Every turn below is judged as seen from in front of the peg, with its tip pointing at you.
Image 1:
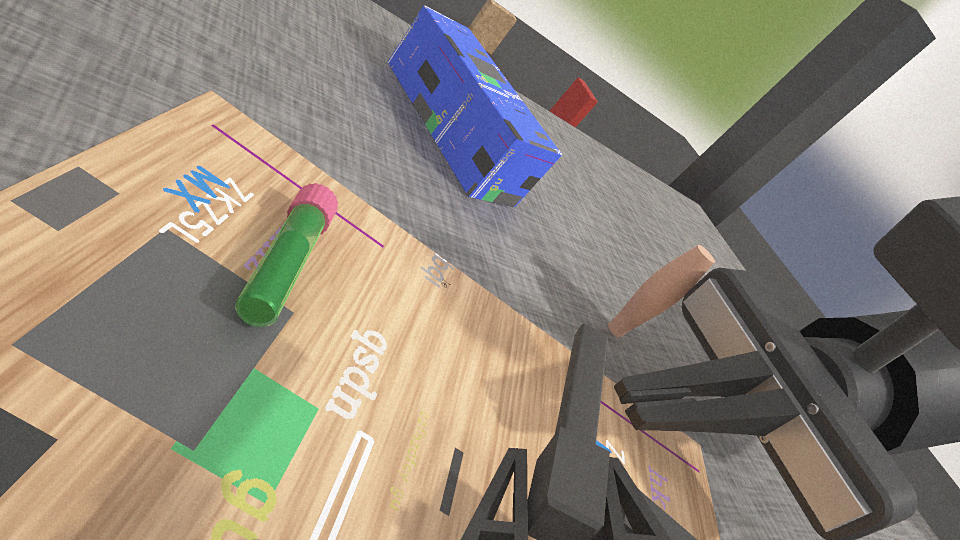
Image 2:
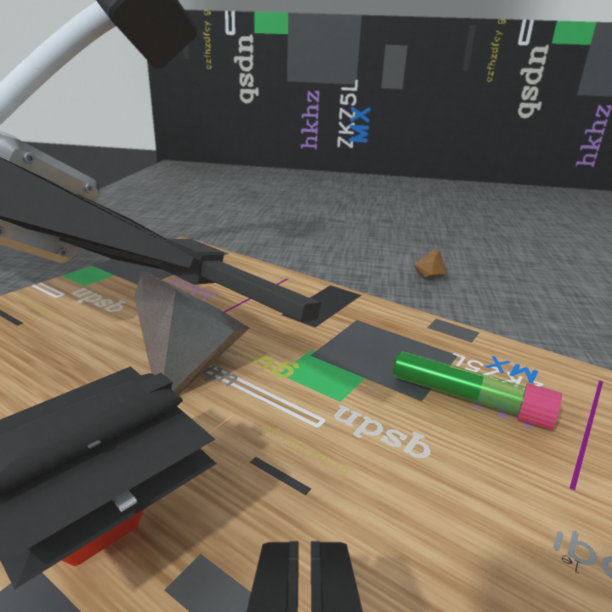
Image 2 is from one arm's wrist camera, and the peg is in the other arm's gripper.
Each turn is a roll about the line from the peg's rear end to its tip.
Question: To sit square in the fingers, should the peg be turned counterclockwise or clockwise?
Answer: Clockwise
